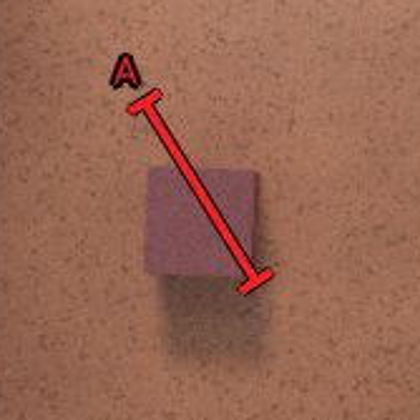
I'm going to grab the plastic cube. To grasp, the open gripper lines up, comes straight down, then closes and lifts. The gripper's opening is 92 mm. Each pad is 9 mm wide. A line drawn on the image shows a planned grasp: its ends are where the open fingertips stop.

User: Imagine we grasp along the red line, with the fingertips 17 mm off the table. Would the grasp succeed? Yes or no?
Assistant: Yes
